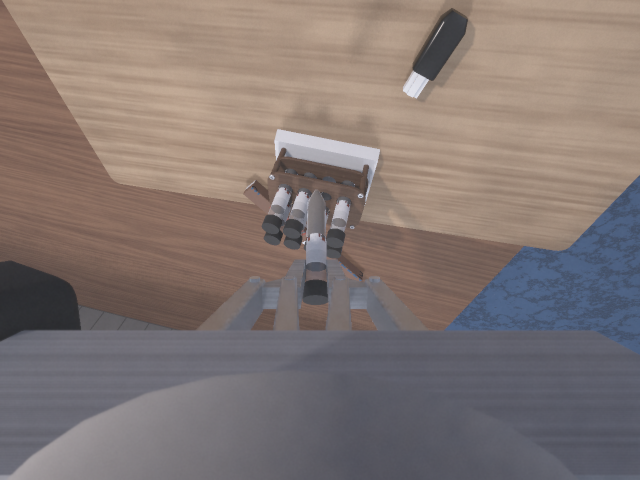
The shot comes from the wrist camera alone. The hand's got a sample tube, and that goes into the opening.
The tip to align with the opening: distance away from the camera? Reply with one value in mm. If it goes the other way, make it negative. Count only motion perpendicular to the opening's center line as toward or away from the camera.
44

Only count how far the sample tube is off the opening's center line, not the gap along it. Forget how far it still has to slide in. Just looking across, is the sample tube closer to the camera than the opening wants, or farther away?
closer

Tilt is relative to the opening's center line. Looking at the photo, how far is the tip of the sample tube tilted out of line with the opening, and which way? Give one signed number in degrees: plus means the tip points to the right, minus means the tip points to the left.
-12°

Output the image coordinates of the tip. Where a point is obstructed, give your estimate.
(316, 191)

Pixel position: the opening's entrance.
(324, 197)

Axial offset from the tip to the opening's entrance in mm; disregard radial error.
35 mm

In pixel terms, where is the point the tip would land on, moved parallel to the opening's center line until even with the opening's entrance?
(327, 157)

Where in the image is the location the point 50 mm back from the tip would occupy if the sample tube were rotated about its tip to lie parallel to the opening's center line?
(297, 252)
